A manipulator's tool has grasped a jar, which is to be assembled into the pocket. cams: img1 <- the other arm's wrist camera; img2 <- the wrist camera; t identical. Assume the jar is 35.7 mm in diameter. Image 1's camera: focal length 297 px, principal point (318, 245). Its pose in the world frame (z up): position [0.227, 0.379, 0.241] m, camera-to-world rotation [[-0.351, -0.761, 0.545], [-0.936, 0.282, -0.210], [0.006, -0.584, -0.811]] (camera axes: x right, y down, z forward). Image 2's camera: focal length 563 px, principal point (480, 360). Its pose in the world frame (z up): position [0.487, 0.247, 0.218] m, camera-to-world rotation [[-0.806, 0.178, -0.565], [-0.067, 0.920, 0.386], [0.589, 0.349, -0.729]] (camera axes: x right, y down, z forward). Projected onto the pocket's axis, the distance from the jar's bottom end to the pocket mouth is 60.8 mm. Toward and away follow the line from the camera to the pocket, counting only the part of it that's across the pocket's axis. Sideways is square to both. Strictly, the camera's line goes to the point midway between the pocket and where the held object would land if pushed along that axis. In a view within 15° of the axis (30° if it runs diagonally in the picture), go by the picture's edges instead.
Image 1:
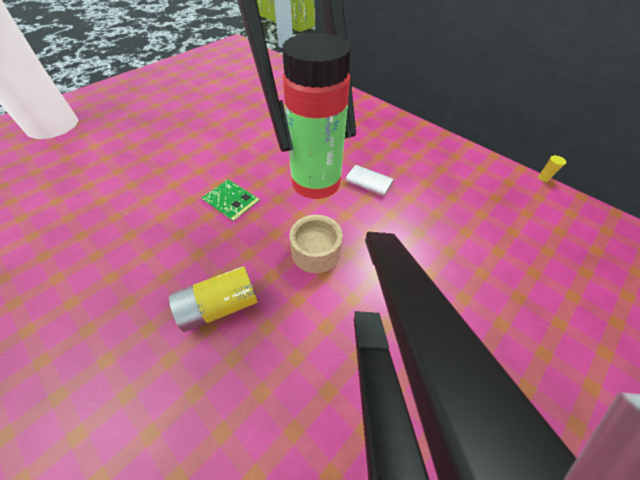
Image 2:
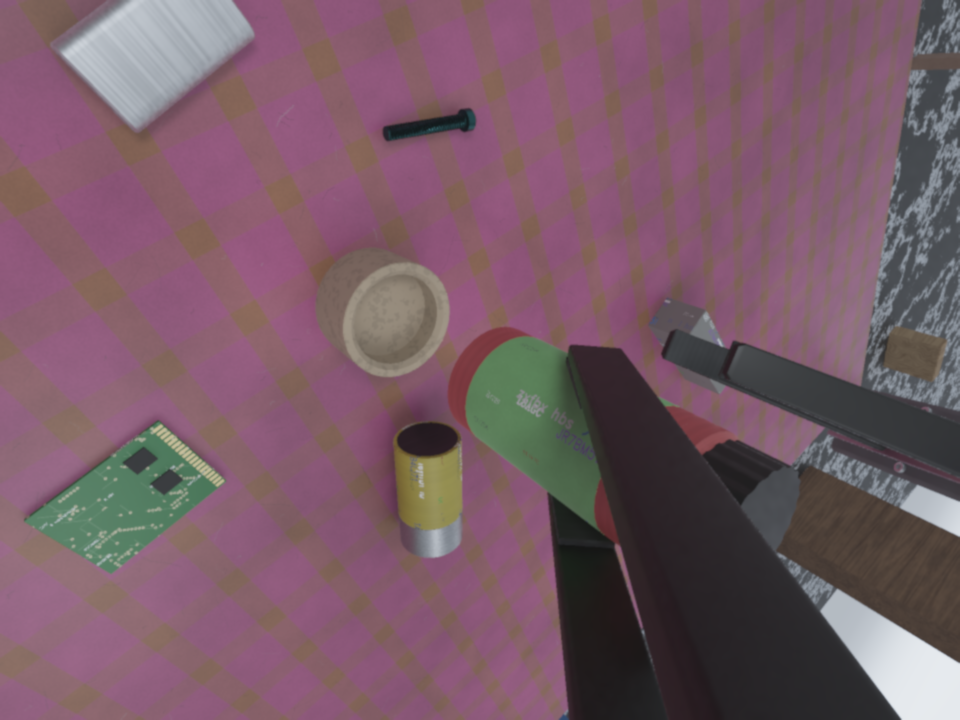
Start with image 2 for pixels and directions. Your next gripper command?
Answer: It's lined up and straight, so push it straight in.
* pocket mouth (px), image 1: (316, 234)
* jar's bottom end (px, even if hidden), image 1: (316, 183)
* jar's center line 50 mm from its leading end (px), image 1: (316, 121)
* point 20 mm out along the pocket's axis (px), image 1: (316, 219)
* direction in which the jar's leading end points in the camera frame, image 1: [-0.01, 0.58, 0.81]
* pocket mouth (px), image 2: (399, 321)
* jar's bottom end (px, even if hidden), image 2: (490, 377)
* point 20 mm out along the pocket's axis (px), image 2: (425, 337)
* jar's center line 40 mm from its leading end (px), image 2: (579, 432)
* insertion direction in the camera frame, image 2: [-0.59, -0.35, 0.73]
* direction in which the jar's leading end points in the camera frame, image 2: [-0.59, -0.35, 0.73]
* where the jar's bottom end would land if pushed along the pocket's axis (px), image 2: (399, 321)
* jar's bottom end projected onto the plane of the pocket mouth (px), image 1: (316, 234)
